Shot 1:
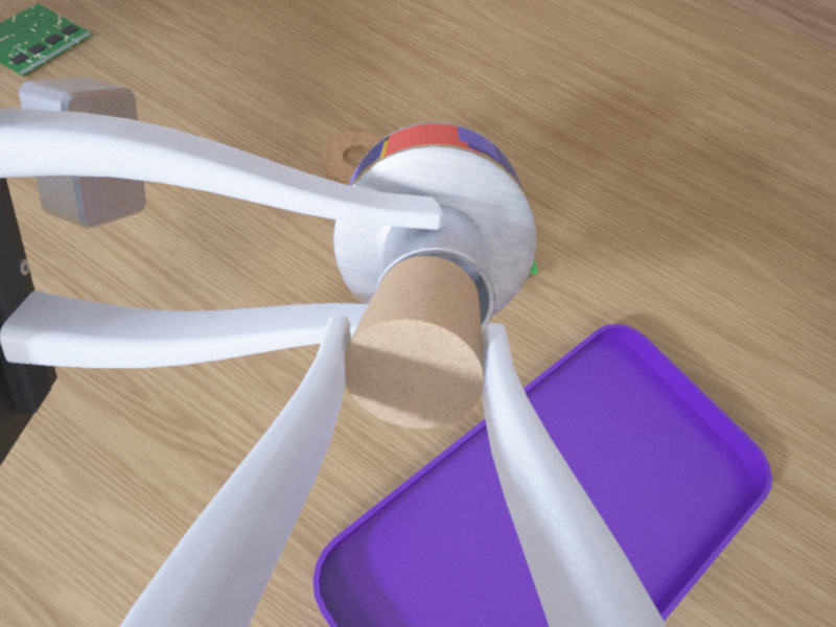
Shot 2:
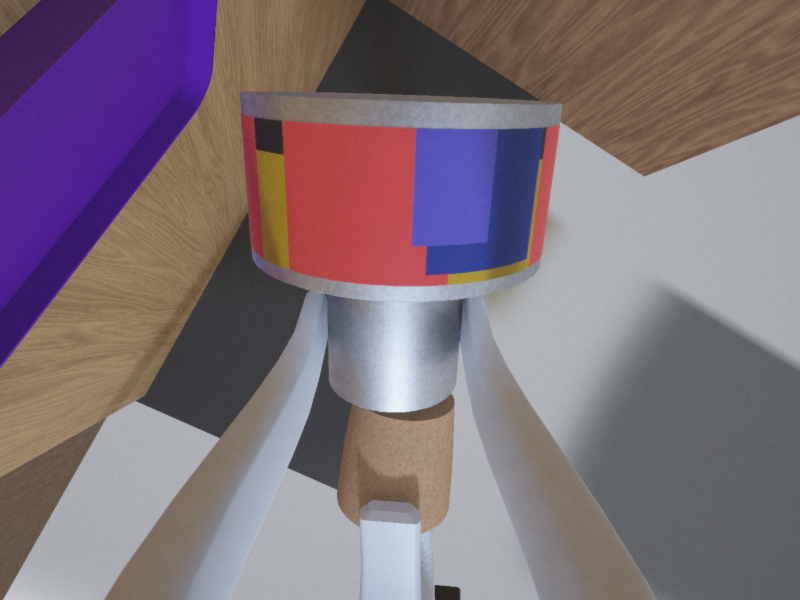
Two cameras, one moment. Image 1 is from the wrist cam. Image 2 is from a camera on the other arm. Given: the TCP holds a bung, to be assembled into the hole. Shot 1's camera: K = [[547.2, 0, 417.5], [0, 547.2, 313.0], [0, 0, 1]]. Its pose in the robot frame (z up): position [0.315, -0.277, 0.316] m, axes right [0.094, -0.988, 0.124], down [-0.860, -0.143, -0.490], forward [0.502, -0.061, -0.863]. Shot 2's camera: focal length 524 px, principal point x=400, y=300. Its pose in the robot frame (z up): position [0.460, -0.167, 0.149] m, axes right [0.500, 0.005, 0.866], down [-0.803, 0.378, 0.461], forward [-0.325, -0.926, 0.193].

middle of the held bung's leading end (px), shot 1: x=428, y=299
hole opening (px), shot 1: x=434, y=303
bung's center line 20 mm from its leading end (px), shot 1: x=418, y=344
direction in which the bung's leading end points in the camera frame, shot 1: [0.14, -0.57, 0.81]
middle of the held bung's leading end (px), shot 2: x=404, y=395
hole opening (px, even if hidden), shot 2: x=392, y=376
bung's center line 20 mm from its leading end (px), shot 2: x=397, y=459
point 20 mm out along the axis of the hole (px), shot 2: x=390, y=437
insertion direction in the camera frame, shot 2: [0.03, -0.93, -0.38]
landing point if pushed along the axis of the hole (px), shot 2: x=405, y=381
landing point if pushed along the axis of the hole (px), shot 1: x=428, y=292
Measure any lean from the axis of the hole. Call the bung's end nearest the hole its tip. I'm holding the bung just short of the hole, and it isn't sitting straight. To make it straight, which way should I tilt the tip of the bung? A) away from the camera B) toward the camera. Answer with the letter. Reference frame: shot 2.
B
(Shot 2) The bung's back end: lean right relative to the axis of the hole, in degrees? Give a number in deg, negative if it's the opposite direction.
-3.8
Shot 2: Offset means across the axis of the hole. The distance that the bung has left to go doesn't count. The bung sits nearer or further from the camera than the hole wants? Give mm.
Nearer, 2 mm.
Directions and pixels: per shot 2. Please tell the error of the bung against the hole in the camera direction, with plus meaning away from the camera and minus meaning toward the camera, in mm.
-2 mm
